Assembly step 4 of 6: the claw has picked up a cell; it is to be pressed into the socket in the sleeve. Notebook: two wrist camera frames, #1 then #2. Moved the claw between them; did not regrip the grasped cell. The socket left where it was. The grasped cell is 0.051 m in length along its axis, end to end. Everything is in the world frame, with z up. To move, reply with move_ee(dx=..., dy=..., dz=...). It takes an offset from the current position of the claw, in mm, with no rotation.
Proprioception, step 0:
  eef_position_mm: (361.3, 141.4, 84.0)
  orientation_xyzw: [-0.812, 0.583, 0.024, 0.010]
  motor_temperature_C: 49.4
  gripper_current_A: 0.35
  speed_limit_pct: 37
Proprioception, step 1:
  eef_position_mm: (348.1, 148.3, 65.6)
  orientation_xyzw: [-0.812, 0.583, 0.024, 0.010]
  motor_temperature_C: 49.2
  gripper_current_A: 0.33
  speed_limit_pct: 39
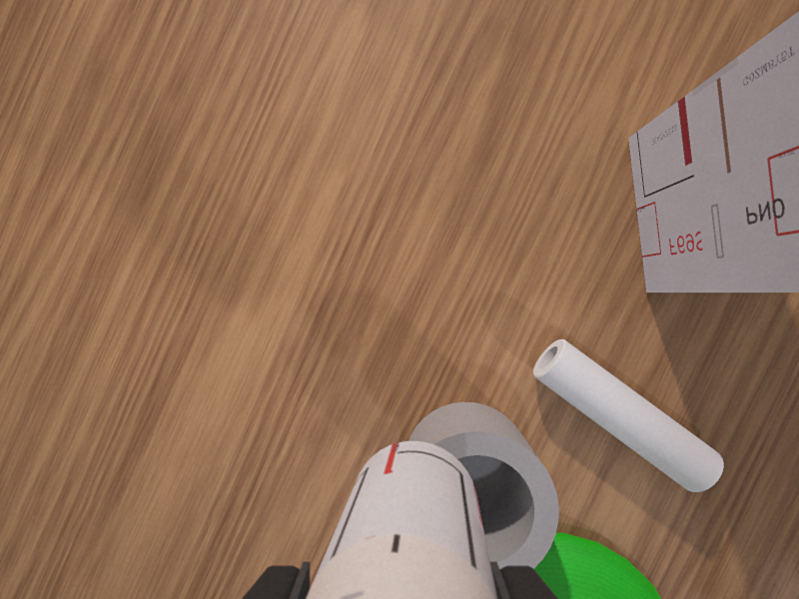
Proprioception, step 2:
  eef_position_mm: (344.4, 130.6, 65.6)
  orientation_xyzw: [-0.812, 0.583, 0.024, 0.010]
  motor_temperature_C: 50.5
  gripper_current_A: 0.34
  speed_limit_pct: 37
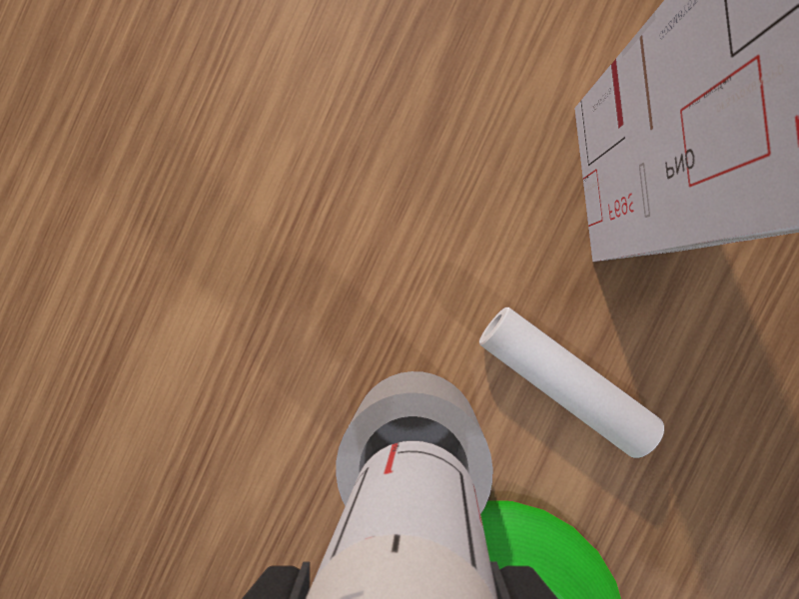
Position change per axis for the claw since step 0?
(-16.9, -10.8, -18.4)
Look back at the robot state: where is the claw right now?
(344.4, 130.6, 65.6)
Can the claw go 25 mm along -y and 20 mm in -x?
move_ee(dx=-20.0, dy=-25.0, dz=0.0)
